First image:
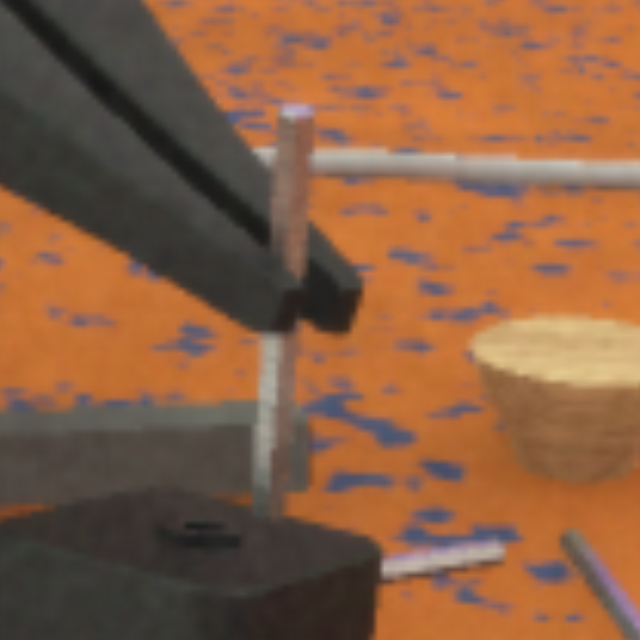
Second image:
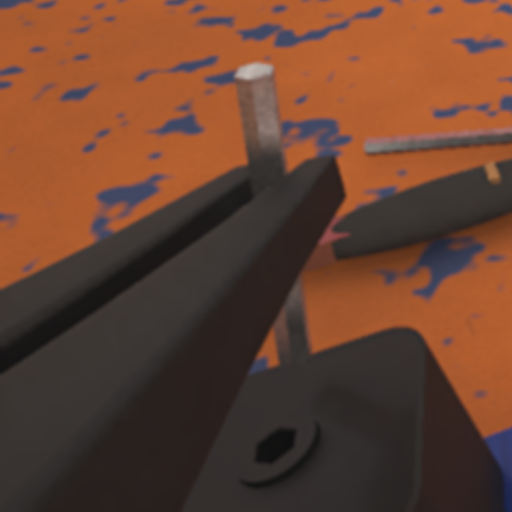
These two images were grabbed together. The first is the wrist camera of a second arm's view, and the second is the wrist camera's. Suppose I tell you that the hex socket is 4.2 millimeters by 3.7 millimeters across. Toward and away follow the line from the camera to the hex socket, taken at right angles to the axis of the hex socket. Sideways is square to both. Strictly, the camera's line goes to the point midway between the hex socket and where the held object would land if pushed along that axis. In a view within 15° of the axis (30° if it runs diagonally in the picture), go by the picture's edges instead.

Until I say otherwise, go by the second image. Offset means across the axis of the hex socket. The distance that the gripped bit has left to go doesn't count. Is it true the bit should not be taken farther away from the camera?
Yes

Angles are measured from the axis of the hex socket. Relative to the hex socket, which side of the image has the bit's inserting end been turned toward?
Left

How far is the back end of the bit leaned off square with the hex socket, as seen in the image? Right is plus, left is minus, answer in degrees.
17°

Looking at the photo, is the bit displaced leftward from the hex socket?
No

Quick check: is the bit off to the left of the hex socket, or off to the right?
It's off to the right.

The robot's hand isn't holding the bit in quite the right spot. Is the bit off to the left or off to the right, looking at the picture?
It's off to the right.
